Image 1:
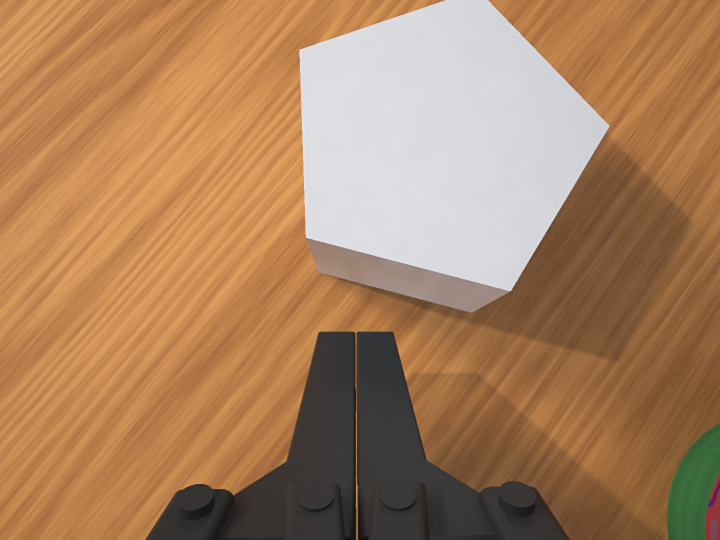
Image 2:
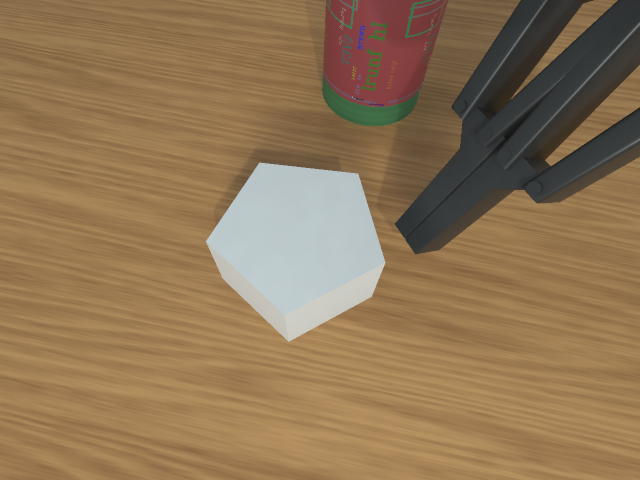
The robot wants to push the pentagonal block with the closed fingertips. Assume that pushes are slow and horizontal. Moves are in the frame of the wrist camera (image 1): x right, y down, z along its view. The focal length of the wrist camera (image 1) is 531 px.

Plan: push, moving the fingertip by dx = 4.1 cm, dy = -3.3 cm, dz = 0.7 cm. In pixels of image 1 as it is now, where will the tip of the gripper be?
(527, 224)

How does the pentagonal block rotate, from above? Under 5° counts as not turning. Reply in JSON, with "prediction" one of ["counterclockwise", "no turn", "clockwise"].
{"prediction": "counterclockwise"}

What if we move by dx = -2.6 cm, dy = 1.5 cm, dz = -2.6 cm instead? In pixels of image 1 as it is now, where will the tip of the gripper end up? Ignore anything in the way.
(209, 478)

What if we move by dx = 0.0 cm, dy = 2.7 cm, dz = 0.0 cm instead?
(357, 488)
